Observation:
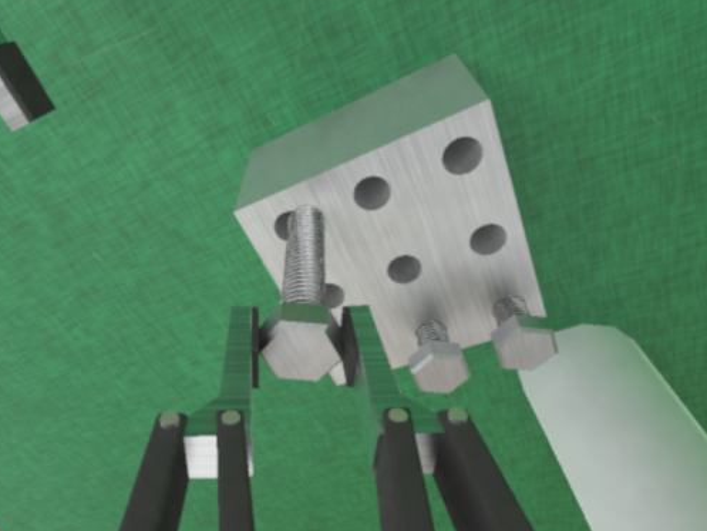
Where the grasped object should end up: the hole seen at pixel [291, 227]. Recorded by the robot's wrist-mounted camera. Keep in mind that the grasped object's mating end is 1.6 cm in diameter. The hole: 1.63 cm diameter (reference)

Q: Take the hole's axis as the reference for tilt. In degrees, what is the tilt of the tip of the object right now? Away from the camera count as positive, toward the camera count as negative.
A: -3°
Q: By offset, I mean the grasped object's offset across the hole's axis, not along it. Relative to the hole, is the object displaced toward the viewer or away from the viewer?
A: Toward the viewer
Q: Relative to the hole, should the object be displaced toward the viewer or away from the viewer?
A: Away from the viewer
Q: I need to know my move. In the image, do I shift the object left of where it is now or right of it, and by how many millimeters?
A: Left of it, 6.5 mm
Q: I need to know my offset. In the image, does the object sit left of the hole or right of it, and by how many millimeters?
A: Right of it, 6.5 mm
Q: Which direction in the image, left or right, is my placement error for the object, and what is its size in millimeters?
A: Right, 6.5 mm
